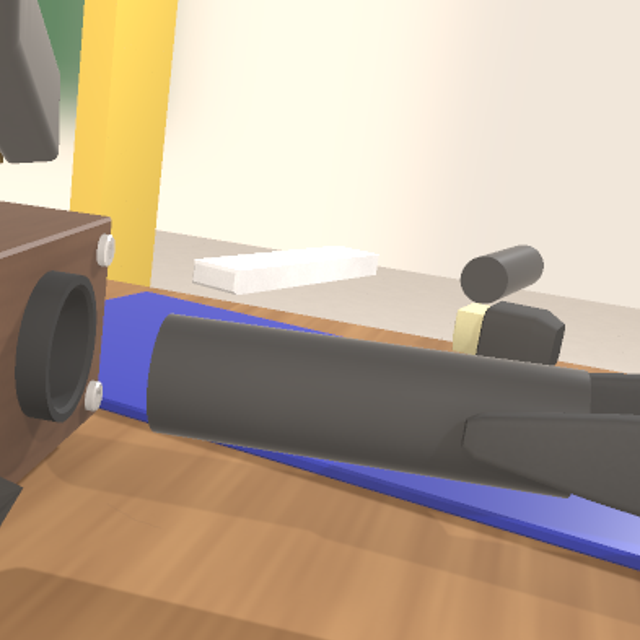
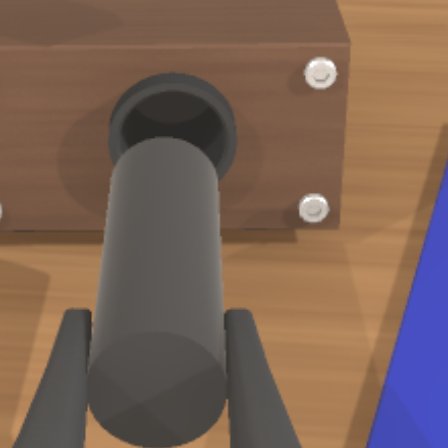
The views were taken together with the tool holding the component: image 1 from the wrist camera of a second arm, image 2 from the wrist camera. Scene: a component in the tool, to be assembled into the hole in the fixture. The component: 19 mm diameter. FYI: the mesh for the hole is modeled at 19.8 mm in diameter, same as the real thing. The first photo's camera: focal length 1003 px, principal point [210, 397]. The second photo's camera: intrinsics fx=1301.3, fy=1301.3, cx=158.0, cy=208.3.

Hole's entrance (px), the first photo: [72, 349]
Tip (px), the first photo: [163, 373]
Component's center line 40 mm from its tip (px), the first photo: [418, 411]
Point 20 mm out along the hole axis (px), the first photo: [192, 369]
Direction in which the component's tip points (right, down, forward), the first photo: [-0.97, -0.15, 0.19]
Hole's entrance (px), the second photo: [172, 142]
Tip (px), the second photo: [164, 186]
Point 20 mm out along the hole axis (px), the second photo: [173, 192]
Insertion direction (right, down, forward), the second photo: [0.00, -0.48, 0.88]
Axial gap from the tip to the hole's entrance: 16 mm
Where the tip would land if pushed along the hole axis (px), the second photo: [164, 147]
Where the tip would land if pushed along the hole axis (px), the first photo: [69, 357]
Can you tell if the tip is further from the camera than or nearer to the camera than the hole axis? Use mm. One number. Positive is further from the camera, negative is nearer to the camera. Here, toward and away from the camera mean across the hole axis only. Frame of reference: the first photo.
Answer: -1
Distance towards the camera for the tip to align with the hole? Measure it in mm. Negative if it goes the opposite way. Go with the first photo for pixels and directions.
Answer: -1
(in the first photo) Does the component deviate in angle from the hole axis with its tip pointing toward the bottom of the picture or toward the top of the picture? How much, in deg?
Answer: Down, 1°
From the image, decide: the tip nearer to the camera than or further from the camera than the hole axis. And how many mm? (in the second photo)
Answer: Further, 1 mm
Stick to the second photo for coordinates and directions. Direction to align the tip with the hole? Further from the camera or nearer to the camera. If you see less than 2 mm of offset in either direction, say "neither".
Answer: neither
